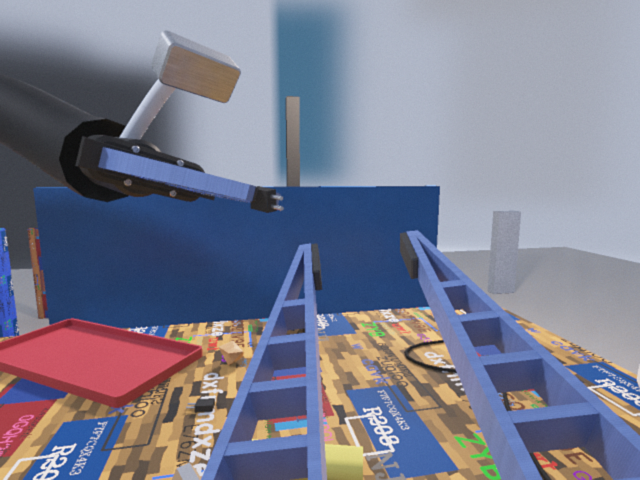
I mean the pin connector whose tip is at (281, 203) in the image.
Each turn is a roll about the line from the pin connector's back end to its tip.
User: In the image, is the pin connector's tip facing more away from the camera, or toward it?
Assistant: toward
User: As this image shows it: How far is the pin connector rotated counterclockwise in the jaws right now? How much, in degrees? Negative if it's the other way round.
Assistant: 22
